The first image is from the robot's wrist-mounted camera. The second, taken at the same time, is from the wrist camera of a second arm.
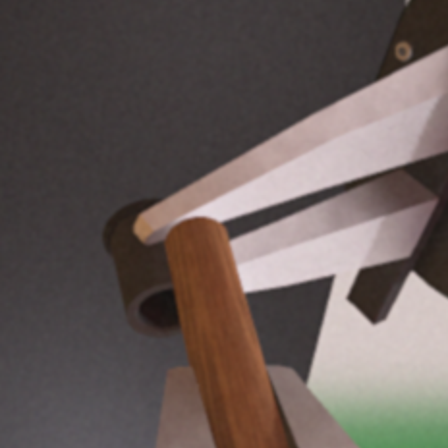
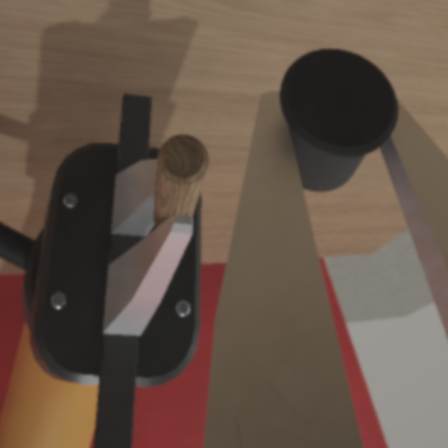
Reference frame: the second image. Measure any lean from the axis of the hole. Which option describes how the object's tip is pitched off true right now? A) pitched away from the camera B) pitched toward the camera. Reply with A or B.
B

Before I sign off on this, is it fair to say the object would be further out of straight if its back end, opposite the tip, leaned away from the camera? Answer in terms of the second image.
Yes

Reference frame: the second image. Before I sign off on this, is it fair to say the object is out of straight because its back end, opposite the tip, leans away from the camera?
Yes

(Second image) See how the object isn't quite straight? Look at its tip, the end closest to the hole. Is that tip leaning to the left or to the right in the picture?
Right

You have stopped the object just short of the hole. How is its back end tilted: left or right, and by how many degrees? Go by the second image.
Left, 4°

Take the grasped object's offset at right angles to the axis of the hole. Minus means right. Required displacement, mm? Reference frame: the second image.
-25.1 mm

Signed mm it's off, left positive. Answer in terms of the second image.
25.1 mm

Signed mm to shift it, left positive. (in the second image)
-25.1 mm
